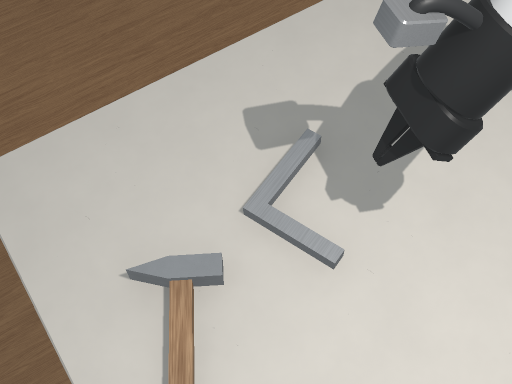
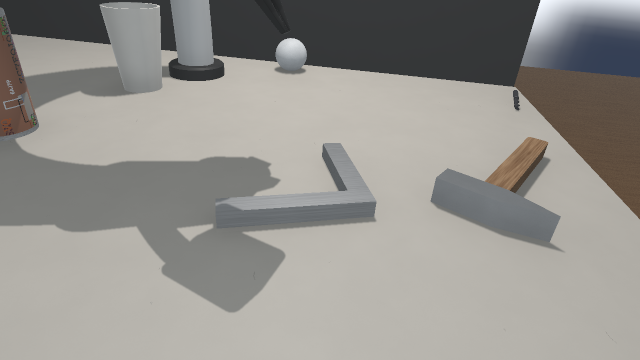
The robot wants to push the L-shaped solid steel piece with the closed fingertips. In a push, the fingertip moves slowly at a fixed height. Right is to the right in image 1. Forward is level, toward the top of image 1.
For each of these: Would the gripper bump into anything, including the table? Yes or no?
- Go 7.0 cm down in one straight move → No
